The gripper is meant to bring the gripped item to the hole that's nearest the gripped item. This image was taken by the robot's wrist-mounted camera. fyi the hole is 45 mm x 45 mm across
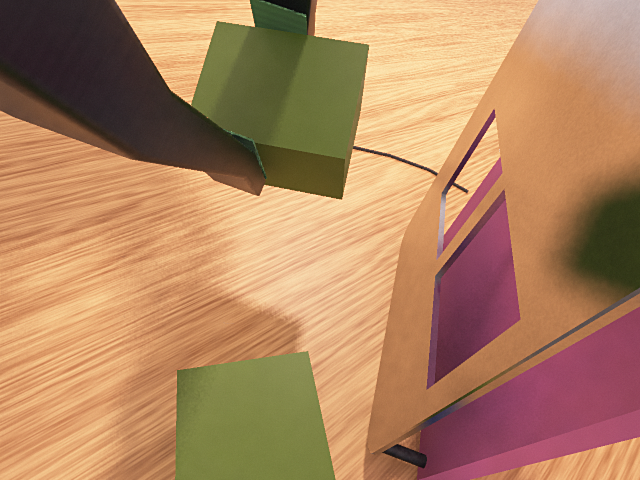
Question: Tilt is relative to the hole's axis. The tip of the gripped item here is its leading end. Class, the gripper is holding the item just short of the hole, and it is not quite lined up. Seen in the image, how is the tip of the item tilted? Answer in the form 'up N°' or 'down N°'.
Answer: up 9°

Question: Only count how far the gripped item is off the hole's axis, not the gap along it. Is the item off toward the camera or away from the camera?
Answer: toward the camera

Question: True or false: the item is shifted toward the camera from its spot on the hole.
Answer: True

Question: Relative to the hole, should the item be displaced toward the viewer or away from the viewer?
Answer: Away from the viewer

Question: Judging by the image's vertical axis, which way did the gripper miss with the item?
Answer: Up
